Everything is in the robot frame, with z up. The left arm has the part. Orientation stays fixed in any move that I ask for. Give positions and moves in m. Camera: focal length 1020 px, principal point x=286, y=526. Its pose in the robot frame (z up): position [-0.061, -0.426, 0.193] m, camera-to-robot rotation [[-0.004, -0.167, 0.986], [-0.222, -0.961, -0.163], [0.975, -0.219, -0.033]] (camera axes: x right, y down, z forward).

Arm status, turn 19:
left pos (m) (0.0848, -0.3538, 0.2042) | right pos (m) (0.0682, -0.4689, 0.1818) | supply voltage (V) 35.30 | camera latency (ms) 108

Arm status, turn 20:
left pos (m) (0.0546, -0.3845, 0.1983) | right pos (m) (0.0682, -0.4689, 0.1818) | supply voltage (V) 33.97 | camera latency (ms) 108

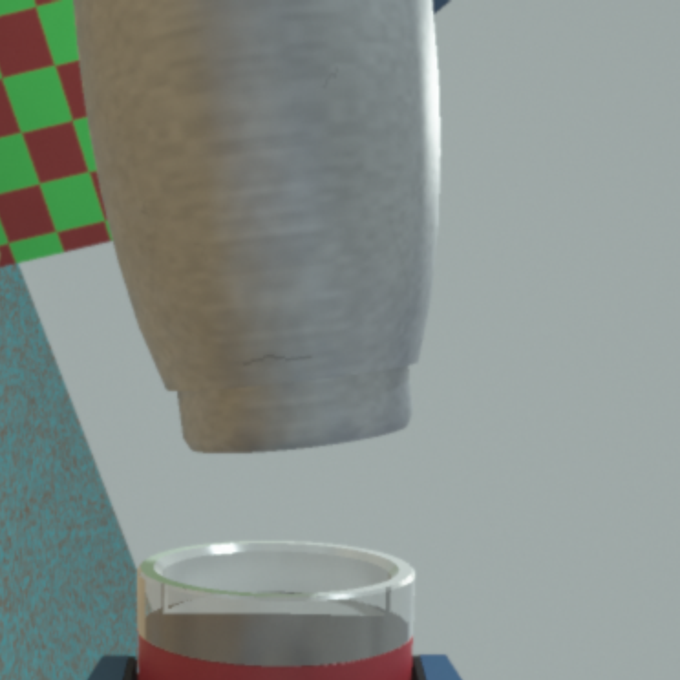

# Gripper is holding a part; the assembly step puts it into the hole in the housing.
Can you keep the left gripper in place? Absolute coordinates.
(0.0546, -0.3845, 0.1983)

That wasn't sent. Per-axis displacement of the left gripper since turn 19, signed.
(-0.0302, -0.0307, -0.0059)
